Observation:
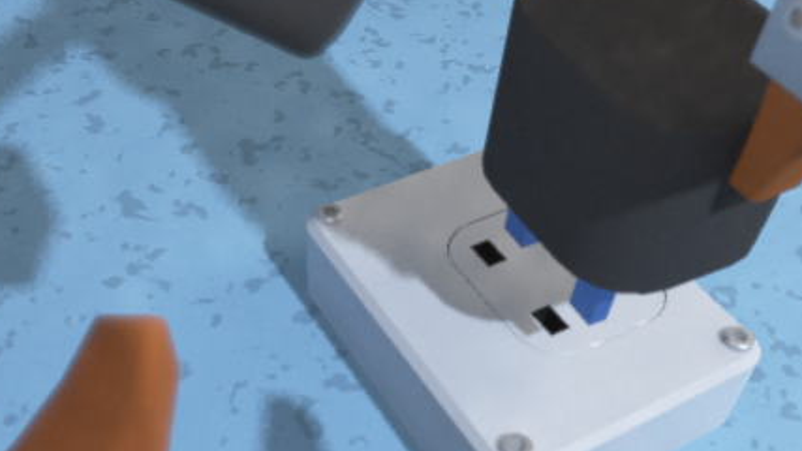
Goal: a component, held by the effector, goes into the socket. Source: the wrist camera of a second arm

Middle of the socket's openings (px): (554, 270)
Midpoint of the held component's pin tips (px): (592, 259)
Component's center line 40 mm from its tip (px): (656, 78)
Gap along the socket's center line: 14 mm
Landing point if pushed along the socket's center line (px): (577, 309)

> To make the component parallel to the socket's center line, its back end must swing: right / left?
Left

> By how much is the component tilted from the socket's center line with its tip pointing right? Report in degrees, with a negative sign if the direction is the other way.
-2

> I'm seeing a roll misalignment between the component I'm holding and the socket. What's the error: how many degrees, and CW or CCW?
2° CW

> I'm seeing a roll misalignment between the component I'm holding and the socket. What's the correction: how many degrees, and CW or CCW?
2° CCW

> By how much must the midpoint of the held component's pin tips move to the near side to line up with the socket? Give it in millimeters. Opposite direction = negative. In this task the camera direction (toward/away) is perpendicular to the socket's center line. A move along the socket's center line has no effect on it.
-10

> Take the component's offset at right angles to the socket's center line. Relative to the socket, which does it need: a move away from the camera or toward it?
away
